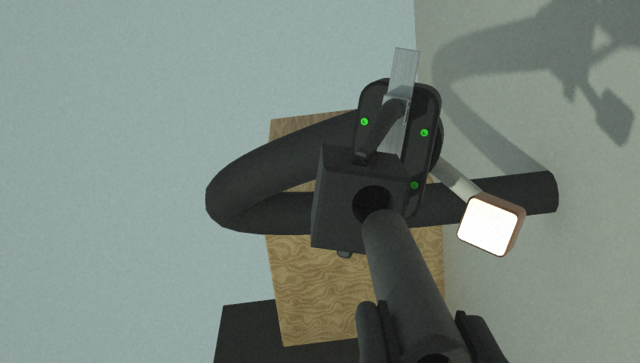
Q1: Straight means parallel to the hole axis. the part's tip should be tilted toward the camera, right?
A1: yes

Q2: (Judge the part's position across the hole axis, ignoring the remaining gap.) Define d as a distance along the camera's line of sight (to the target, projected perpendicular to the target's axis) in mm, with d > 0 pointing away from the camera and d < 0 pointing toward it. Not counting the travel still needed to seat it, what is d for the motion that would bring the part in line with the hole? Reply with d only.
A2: -4.5

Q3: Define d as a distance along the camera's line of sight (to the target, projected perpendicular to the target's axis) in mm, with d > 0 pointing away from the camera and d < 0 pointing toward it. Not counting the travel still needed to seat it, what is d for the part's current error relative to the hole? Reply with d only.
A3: 4.5

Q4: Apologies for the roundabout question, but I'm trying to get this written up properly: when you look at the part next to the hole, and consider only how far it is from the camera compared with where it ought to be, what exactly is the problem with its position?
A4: It's too far from the camera

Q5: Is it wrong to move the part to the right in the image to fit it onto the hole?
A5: Yes
